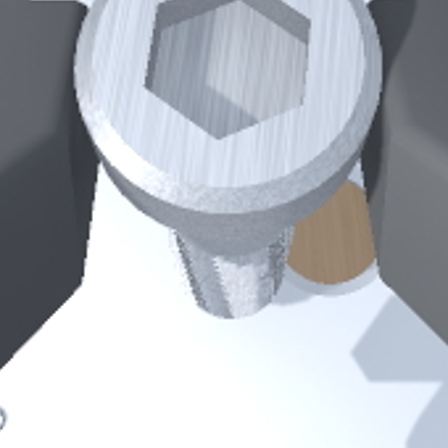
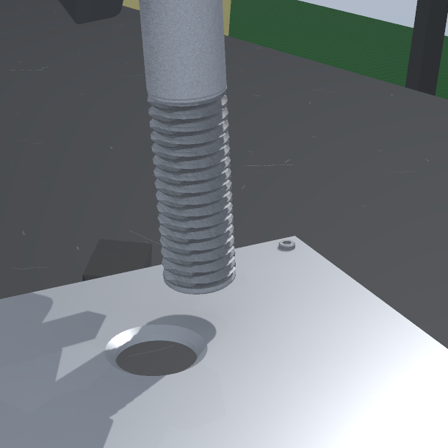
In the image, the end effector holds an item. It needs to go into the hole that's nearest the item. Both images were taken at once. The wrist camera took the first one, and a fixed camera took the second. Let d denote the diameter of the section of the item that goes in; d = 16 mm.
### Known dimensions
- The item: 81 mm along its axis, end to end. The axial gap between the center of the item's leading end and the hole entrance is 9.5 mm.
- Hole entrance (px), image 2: (156, 349)
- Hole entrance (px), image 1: (329, 226)
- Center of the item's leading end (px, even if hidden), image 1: (231, 264)
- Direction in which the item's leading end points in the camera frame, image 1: [-0.02, 0.45, 0.89]
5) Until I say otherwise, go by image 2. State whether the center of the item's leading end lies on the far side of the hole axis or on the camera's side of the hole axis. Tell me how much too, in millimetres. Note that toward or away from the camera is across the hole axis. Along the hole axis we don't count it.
13.2 mm to the far side
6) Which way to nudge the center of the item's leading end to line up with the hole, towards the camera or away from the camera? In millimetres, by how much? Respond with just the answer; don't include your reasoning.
13.2 mm towards
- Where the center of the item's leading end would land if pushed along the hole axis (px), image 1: (235, 275)
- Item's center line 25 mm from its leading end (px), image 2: (192, 168)
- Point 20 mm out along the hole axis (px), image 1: (332, 195)
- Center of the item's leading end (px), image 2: (199, 277)
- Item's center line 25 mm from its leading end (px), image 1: (231, 223)
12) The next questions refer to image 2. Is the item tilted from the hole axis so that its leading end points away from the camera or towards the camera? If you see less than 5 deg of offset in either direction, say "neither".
neither
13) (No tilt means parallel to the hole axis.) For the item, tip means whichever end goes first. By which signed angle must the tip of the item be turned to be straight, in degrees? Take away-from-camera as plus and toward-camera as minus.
-2°
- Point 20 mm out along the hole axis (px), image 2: (152, 261)
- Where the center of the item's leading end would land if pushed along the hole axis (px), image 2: (200, 316)
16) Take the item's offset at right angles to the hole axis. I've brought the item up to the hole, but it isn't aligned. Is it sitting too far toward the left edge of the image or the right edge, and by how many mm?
The right edge, 9.6 mm
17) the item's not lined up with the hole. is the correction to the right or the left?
to the left
